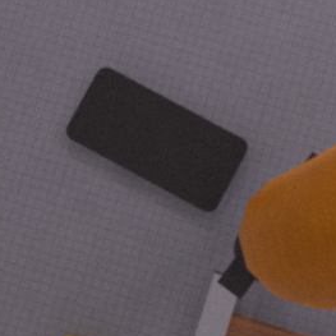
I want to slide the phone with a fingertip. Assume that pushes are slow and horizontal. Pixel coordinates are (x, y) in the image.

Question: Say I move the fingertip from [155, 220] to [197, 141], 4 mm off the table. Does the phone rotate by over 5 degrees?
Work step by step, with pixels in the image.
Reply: In the image, it goes mostly up.
The center of mass is at [157, 139].
The push's line passes right of the center of mass.
Pushing up, right of the center of mass, turns it counterclockwise.
Answer: Yes
